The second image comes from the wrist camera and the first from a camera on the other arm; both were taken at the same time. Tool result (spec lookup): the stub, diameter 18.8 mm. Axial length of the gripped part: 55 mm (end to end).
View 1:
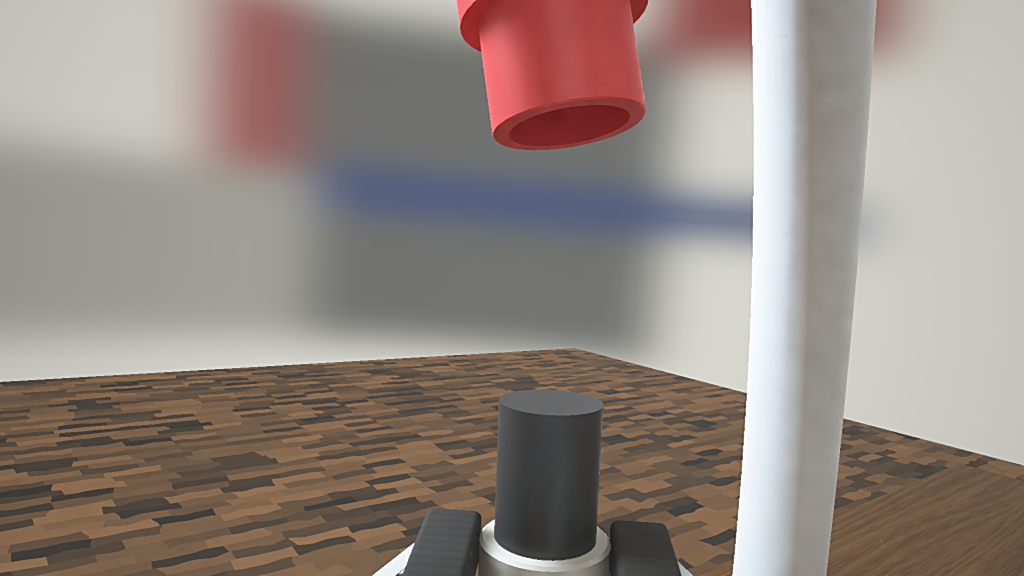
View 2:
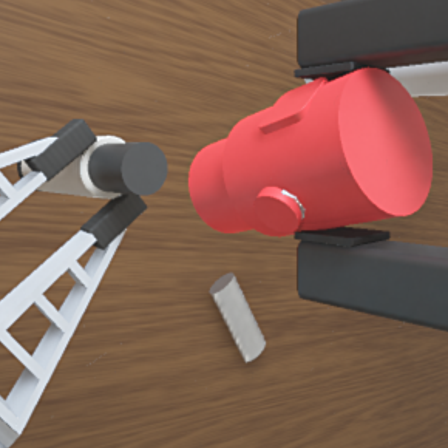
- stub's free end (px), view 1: x=550, y=401
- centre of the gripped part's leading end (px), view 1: x=569, y=127
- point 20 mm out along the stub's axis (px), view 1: x=555, y=291
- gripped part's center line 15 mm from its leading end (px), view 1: x=556, y=40
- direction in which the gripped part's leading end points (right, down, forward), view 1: [0.13, 0.99, -0.07]
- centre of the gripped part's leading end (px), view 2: x=225, y=187
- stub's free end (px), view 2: x=145, y=168
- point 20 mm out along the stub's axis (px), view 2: x=178, y=169
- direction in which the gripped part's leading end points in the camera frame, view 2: [-0.63, 0.23, 0.74]
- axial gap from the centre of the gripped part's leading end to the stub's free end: 0.048 m
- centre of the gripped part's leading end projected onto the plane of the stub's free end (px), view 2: x=135, y=181
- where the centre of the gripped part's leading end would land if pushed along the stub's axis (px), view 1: x=556, y=409
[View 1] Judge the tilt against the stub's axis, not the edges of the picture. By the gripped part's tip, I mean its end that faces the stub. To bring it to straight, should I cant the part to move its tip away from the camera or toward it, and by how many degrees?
Tip away from the camera, 7.9°
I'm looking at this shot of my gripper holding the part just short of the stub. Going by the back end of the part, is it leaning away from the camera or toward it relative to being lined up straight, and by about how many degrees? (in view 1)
Away from the camera, 7.9°
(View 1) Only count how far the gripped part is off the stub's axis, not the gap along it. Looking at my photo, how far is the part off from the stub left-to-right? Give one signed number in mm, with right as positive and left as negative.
+1 mm
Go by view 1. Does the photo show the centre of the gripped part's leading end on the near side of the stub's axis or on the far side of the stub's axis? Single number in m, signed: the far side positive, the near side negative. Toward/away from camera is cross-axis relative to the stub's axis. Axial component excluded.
-0.006
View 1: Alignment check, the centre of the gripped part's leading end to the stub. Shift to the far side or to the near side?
far side
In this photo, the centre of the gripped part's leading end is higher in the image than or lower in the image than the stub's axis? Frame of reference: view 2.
lower
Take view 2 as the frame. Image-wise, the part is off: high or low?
Low
